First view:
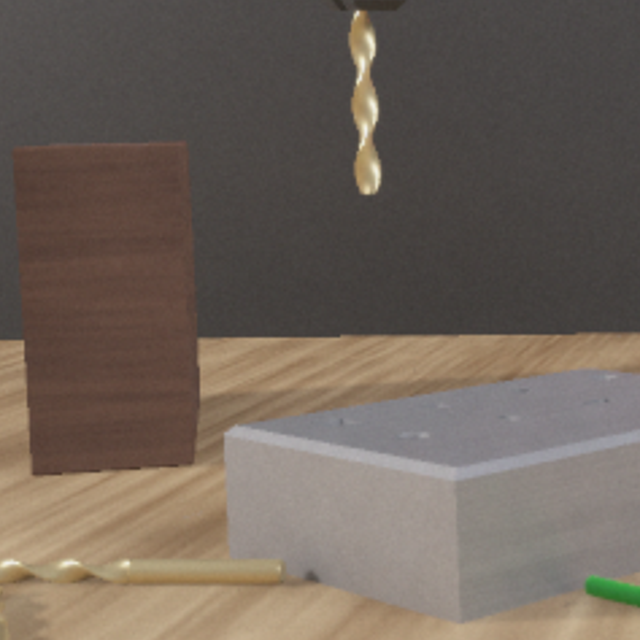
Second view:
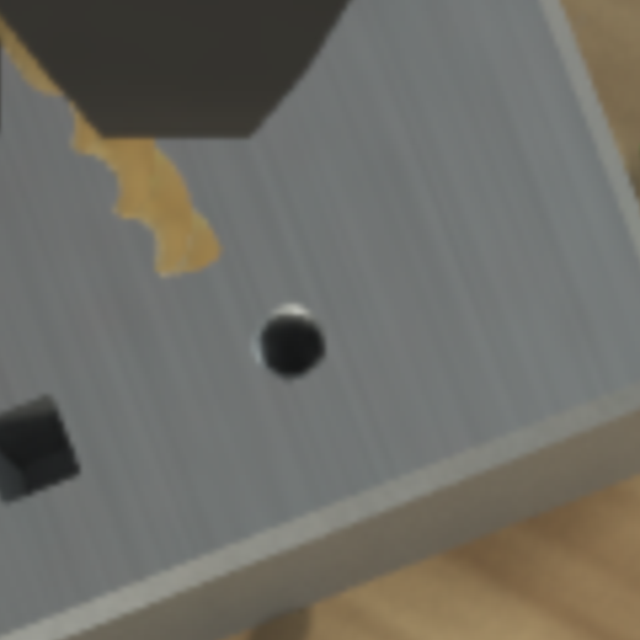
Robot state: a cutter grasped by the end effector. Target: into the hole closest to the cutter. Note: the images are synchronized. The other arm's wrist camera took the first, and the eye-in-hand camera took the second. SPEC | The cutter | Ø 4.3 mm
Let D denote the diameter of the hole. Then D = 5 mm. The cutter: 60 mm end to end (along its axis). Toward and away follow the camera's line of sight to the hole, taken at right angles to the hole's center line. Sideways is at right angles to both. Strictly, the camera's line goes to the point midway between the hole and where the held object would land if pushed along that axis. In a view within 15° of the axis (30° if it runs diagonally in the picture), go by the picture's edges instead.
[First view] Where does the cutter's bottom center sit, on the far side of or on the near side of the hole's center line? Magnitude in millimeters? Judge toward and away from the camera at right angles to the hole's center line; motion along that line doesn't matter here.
2 mm to the near side

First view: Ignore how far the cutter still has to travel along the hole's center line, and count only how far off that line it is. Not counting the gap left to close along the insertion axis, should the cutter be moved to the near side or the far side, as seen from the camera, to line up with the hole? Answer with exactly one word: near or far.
far

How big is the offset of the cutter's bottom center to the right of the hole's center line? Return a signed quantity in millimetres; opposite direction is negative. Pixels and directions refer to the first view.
-6

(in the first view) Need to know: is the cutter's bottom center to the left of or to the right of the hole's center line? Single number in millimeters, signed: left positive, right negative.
6

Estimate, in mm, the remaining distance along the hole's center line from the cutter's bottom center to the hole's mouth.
42 mm

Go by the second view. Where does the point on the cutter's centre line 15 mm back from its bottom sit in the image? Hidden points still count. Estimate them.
[136, 176]

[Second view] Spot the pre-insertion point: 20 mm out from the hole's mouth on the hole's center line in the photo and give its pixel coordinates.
[247, 267]

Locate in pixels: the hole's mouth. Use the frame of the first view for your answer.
[412, 436]

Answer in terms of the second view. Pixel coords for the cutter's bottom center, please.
[187, 256]

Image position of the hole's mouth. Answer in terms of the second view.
[289, 343]

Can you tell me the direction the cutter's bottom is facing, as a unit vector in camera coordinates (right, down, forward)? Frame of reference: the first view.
[0.02, 1.00, 0.09]

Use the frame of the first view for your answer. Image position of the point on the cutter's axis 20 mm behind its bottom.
[363, 73]

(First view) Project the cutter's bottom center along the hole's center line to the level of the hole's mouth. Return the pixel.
[378, 439]

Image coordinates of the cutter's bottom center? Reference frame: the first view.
[368, 193]

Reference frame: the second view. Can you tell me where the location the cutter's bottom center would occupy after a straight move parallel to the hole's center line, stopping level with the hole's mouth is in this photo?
[289, 419]

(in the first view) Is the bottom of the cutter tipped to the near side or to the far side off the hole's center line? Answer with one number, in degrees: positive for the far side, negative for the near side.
0

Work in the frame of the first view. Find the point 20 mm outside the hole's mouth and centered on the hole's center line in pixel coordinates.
[408, 321]
